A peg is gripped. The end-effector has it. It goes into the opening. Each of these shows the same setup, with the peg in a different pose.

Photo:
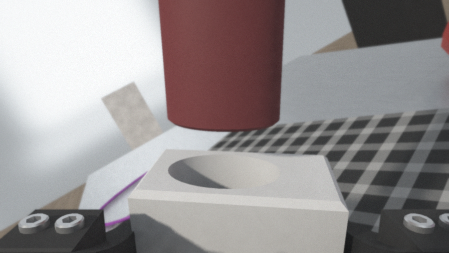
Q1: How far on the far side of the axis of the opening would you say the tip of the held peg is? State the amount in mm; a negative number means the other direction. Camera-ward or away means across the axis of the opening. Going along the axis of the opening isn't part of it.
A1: 0

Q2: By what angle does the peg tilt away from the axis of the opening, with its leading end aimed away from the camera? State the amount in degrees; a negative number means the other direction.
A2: 0

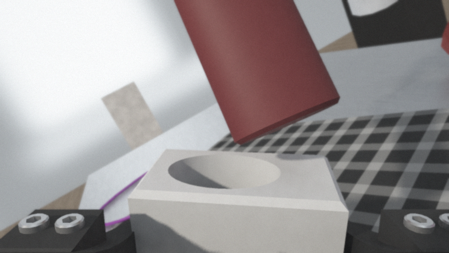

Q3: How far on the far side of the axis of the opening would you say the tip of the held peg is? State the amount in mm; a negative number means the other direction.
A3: -1

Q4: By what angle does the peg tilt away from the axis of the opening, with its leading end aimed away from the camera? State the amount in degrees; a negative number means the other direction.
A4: -25

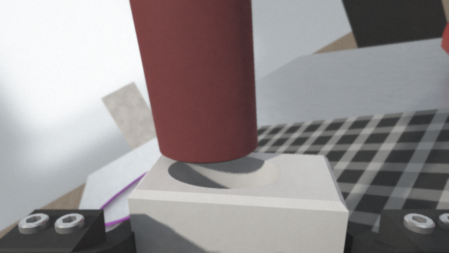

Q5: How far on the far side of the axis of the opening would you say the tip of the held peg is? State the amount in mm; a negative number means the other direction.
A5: 9

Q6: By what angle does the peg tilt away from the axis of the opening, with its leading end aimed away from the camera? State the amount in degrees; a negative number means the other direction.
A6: 6

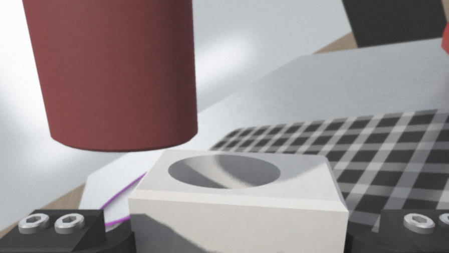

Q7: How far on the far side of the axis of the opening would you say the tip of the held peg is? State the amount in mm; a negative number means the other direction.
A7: -19

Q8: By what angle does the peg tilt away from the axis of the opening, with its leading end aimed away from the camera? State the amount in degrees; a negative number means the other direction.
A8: 0

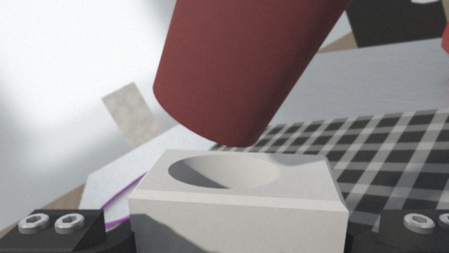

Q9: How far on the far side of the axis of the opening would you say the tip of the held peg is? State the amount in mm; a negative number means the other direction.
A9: -3

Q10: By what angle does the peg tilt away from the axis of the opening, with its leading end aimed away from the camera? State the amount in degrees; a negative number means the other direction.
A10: 26
